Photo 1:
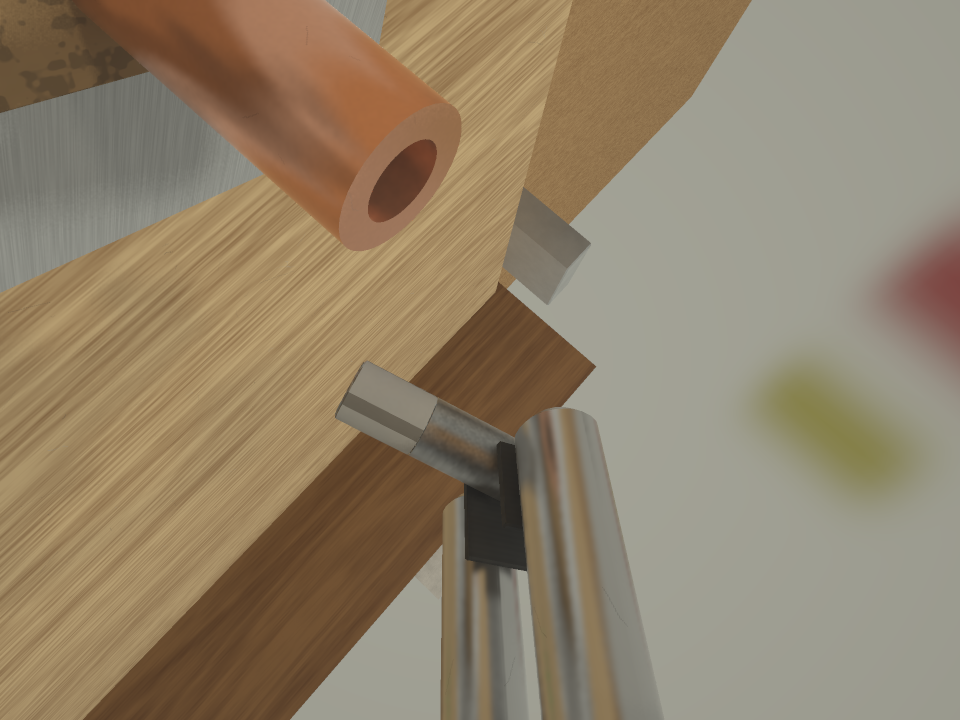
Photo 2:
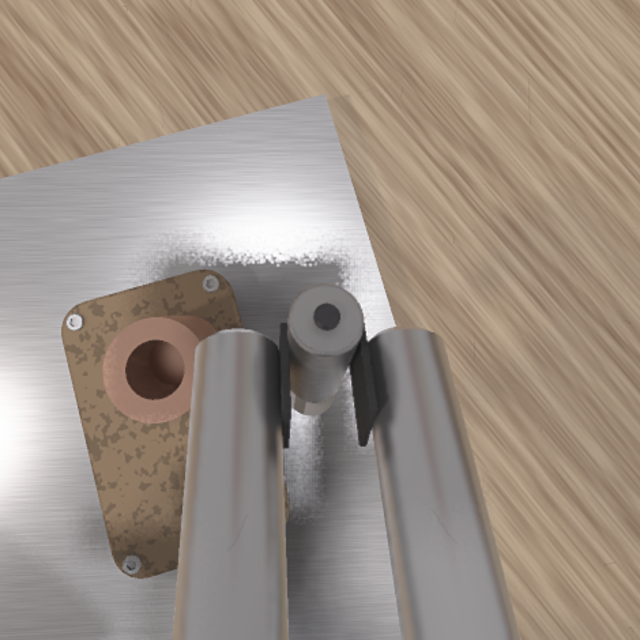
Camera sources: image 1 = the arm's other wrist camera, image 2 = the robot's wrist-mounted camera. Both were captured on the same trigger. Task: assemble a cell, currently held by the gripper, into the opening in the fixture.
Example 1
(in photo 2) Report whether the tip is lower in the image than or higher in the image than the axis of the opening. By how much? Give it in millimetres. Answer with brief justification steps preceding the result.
Tip at [310, 389], opening at [155, 369]
Gap along the axis ≈ 8.1 mm
Pushed straight in, it lands at [307, 384]
Its miss has a component of 15.5 px down in the image
Scale that way ≈ 4.73 px/mm
Offset = 15.5 / 4.73 = 3.3 mm
Final answer: Lower, 3.3 mm
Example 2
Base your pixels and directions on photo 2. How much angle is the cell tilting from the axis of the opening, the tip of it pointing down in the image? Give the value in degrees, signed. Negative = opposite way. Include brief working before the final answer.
Tip at [310, 389]
30 mm back along its center line: [319, 347]
If it were straight, that would be at [325, 415]
The difference has a component of 66.7 px up in the image
At about 6.59 px/mm, that's 66.7 / 6.59 = 10.1 mm
Its rear end leans asin(10.1 / 30) = 20° that way, so its tip points down in the image
Final answer: 20
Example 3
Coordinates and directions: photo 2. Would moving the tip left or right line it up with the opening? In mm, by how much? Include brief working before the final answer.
Tip at [310, 389], opening at [155, 369]
Gap along the axis ≈ 8.1 mm
Pushed straight in, it lands at [307, 384]
Its miss has a component of 152.4 px right
Scale that way ≈ 4.63 px/mm
Offset = 152.4 / 4.63 = 32.9 mm
Final answer: Left, 32.9 mm
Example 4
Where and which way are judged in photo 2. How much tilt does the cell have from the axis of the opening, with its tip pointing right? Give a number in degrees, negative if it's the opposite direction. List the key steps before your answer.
Tip at [310, 389]
30 mm back along its center line: [319, 347]
If it were straight, that would be at [325, 415]
The difference has a component of 4.1 px left
At about 6.4 px/mm, that's 4.1 / 6.4 = 0.6 mm
Its rear end leans asin(0.6 / 30) = 1° that way, so its tip points right
Final answer: 1
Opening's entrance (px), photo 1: [403, 182]
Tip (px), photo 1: [349, 388]
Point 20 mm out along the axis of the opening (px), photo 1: [519, 282]
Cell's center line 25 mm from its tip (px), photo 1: [484, 457]
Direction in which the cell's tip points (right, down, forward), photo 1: [-0.87, -0.47, -0.14]
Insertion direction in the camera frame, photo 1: [-0.74, -0.66, 0.11]
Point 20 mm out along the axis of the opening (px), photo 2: [135, 380]
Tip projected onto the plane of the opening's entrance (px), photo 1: [313, 354]
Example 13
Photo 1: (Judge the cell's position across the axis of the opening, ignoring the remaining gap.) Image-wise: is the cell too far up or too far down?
Too far down
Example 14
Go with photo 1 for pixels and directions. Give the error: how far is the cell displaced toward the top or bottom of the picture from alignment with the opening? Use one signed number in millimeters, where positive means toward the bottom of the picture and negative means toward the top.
+27.1 mm
